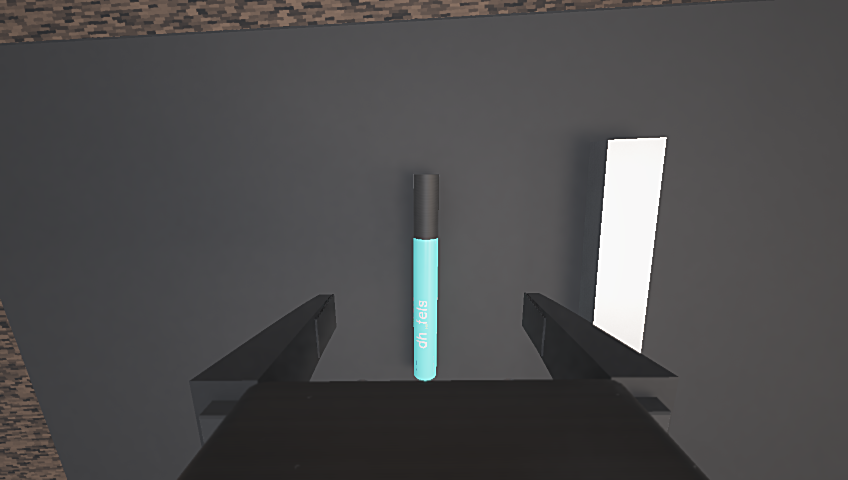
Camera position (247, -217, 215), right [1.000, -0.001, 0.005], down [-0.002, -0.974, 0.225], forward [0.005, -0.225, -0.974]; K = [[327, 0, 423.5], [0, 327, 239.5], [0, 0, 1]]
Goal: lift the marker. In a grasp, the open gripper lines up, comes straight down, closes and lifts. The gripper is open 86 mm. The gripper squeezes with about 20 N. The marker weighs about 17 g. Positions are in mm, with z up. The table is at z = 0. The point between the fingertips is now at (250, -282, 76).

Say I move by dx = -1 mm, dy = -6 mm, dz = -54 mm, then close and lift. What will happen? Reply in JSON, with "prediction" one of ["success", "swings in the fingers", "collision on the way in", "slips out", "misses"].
{"prediction": "misses"}

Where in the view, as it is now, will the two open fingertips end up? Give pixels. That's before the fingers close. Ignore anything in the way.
(356, 282) and (493, 281)
